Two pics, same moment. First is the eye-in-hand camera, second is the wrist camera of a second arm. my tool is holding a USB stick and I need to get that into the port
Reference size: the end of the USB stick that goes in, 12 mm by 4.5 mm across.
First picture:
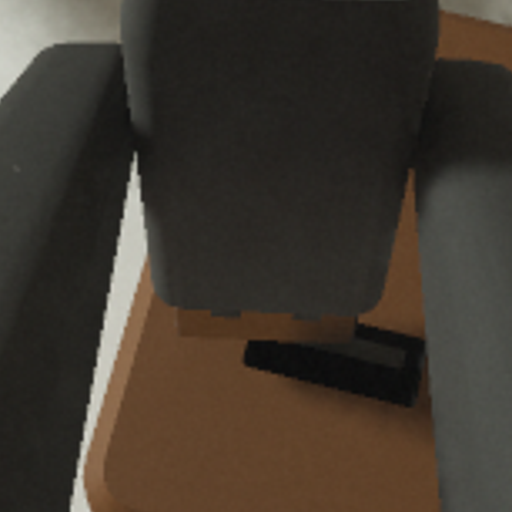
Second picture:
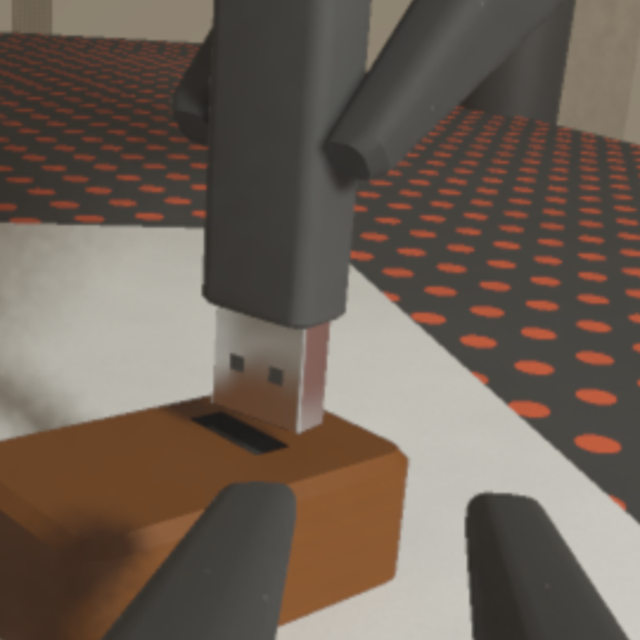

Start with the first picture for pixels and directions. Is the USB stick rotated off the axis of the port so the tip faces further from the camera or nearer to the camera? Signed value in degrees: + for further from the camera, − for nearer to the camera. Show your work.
If it were straight, the USB stick would be seen about 17° from end-on
It's seen about 18° from end-on
Its tail end leans 18 - 17 = 1° further from the camera, so its tip points nearer to the camera
=> -1

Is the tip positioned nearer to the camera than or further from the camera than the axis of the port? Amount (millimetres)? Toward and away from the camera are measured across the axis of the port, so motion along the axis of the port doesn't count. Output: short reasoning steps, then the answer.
The first picture: tip at (266, 308), port at (335, 352)
The second picture: tip at (266, 414), port at (238, 432)
Let g be the gap along the axis, d the offset away from the first picture's camera, and s the offset to the right in the first picture
s ≈ -5.1 mm
In the first picture it looks 2.0 mm out along the axis: 0.28 g + 0.96 d + 0.07 s = 2.0
In the second picture it looks 2.2 mm out along the axis: 0.92 g - 0.28 d + 0.26 s = 2.2
Solving: g = 4.2 mm, d = 1.2 mm
=> Further, 1.2 mm

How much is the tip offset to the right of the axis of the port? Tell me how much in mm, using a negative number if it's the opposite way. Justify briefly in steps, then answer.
Tip at (266, 308), port at (335, 352)
Gap along the axis ≈ 4.1 mm
Pushed straight in, it lands at (265, 327)
Its miss has a component of 72.2 px to the left
Scale that way ≈ 14.19 px/mm
Offset = 72.2 / 14.19 = 5.1 mm
=> -5.1

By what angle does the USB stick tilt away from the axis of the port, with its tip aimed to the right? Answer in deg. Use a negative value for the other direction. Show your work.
Tip at (266, 308)
30 mm back along its center line: (275, 126)
If it were straight, that would be at (275, 134)
The difference has a component of 1.0 px to the left
At about 18.69 px/mm, that's 1.0 / 18.69 = 0.1 mm
Its tail end leans asin(0.1 / 30) = 0° that way
=> 0

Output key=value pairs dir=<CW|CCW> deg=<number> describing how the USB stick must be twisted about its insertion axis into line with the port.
dir=CW deg=12

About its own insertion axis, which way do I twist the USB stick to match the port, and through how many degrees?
Clockwise, through 12 degrees.
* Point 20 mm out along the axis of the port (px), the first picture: (352, 257)
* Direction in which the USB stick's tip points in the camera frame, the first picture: [-0.04, 0.53, 0.84]
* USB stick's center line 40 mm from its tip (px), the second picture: (290, 32)
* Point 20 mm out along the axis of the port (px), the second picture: (249, 259)
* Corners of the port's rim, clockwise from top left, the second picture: (187, 418), (222, 410), (291, 446), (256, 456)
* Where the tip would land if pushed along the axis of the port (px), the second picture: (264, 449)

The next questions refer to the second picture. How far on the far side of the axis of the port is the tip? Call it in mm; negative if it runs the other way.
-4.3

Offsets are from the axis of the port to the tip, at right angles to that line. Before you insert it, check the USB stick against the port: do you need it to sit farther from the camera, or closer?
Farther
